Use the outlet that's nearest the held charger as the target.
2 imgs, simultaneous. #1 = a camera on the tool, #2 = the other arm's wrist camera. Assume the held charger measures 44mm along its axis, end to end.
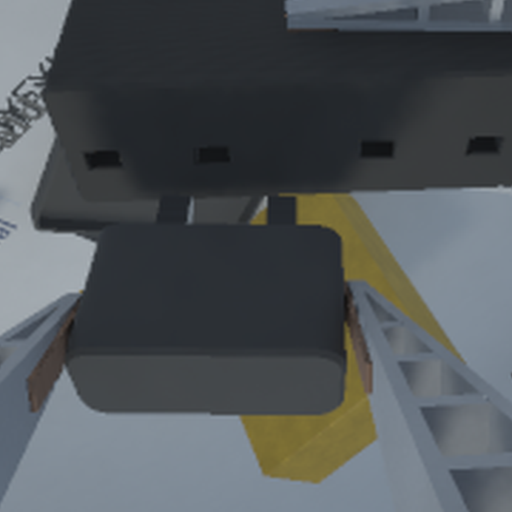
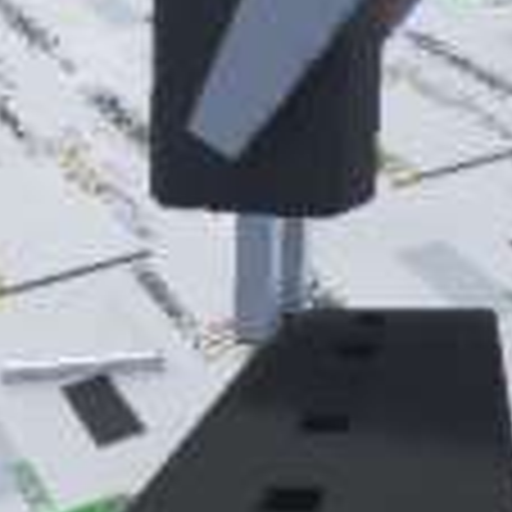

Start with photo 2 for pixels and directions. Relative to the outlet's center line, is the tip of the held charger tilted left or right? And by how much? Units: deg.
4° left
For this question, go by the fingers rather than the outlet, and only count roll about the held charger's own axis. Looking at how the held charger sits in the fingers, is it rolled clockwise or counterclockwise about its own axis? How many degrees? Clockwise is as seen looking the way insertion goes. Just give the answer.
0°
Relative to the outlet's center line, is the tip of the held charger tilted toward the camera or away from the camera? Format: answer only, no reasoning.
toward
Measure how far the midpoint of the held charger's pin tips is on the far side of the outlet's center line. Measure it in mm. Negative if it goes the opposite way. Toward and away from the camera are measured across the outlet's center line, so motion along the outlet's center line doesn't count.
-12.4
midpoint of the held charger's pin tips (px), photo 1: (230, 201)
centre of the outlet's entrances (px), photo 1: (158, 158)
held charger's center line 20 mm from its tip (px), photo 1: (221, 275)
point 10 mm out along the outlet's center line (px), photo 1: (152, 195)
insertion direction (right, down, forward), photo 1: [-0.04, -0.75, 0.66]
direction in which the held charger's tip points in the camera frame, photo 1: [0.00, -0.71, 0.71]
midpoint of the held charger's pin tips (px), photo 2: (274, 326)
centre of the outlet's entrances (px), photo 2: (364, 331)
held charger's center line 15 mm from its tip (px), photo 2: (278, 205)
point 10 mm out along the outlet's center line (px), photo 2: (362, 258)
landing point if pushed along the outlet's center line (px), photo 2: (275, 353)
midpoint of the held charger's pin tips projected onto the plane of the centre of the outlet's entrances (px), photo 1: (231, 189)
